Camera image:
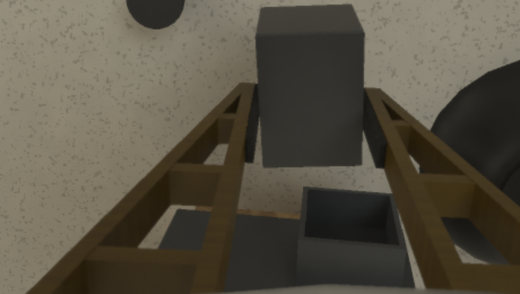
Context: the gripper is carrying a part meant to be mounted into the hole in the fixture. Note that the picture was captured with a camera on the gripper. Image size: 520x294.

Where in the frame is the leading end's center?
(310, 143)
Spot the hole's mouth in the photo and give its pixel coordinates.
(349, 214)
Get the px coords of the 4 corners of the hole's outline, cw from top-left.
(307, 189), (389, 195), (399, 245), (304, 236)
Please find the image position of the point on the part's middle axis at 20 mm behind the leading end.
(308, 75)
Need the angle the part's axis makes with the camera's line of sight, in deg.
60.6
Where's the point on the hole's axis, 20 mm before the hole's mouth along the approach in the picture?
(355, 154)
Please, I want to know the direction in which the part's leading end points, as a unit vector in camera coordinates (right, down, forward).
[0.05, 0.93, 0.37]
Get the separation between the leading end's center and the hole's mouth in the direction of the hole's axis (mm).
26.1
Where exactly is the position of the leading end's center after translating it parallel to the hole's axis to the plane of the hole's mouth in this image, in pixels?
(305, 226)
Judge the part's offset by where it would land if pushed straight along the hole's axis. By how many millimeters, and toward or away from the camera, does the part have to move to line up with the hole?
8.3 mm away from the camera.
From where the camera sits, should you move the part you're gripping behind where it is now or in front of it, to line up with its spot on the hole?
Behind
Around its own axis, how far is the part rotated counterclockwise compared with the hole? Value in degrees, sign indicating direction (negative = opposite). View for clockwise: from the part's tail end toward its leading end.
4.3
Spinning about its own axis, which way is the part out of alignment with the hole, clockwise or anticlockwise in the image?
It's out anticlockwise.
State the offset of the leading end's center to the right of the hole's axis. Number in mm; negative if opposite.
-12.7
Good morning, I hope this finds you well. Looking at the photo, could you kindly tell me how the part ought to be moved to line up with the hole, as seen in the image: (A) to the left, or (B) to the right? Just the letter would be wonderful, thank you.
B
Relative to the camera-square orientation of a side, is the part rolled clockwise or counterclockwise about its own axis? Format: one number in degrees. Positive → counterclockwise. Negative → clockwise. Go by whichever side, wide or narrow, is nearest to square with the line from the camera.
1.7
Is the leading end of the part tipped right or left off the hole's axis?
right
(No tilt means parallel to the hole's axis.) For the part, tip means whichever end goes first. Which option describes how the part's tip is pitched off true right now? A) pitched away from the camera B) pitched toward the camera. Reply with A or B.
A
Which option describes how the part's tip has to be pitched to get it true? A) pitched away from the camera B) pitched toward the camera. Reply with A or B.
B
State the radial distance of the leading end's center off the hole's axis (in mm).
15.2
